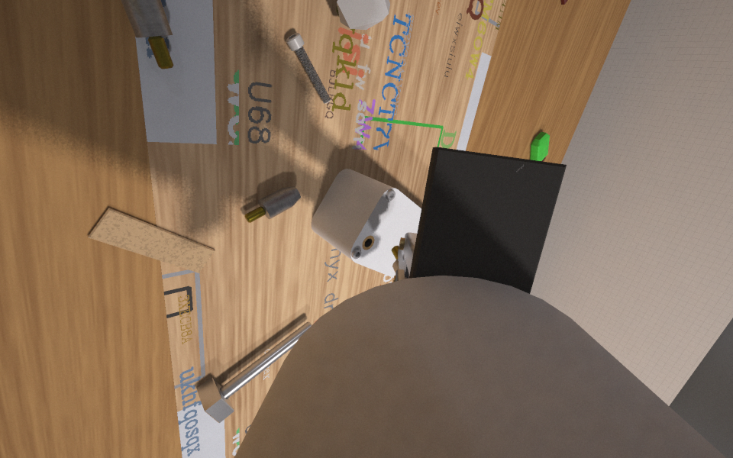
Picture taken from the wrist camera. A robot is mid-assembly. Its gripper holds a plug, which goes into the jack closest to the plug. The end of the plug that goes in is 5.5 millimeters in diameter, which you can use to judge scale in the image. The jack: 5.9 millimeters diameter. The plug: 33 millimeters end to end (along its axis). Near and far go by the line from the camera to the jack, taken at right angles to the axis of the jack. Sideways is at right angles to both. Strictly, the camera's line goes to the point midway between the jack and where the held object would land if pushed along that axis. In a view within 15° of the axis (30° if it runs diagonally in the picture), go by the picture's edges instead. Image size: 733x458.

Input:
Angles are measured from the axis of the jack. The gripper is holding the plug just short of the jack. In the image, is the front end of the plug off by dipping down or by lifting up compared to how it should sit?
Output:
up
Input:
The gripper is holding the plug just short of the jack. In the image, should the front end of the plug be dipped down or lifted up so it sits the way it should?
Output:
down
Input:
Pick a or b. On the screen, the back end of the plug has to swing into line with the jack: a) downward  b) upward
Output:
b
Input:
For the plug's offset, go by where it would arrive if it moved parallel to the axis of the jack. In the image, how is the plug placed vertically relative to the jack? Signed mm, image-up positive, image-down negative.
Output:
+5.9 mm
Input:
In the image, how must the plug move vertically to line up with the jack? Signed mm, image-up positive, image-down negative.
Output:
-5.9 mm
